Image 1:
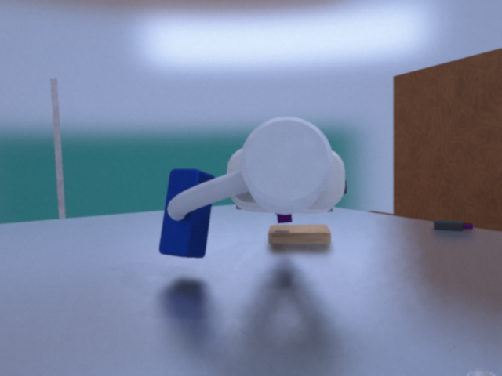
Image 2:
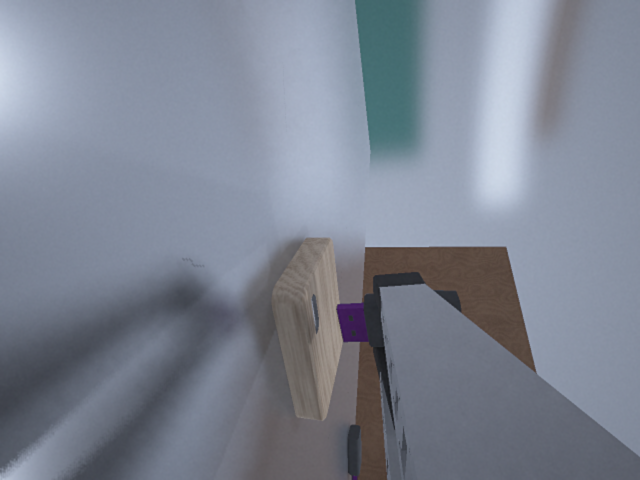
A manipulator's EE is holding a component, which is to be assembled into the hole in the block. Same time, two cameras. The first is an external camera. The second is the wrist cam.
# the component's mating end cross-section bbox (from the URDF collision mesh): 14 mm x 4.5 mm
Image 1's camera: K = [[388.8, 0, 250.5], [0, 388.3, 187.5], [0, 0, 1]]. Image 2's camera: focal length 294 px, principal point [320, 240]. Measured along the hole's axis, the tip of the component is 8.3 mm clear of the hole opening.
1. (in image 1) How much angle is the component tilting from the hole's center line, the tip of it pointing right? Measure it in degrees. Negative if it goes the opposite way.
4
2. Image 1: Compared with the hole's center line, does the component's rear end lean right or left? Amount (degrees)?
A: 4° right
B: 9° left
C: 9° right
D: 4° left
D
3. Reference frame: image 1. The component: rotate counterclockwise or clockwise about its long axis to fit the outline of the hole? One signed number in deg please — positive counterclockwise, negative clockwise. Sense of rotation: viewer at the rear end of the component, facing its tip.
-1
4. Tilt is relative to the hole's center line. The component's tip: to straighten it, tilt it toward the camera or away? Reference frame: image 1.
Away, by 3°.
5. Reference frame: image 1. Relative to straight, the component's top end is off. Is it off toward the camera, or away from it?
away
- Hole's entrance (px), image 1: [282, 231]
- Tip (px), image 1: [285, 222]
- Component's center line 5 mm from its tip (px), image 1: [284, 217]
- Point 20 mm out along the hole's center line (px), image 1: [281, 210]
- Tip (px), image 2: [340, 321]
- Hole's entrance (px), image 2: [315, 312]
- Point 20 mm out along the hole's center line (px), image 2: [375, 316]
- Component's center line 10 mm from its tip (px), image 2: [370, 320]
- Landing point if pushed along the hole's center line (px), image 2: [316, 320]
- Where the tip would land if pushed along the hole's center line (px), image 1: [285, 231]
